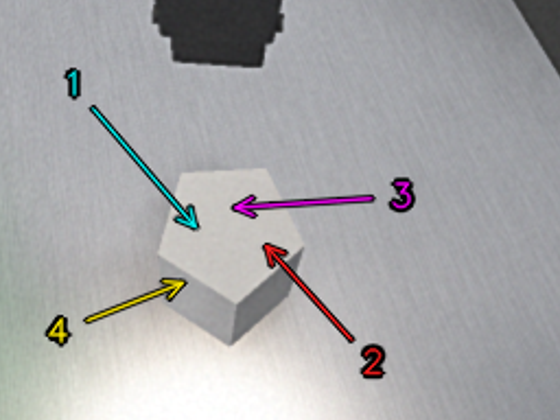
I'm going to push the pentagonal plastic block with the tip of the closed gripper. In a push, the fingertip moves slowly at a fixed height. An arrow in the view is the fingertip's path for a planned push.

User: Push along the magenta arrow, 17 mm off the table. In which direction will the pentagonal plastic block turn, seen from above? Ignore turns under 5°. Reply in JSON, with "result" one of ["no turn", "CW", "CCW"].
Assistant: {"result": "CCW"}
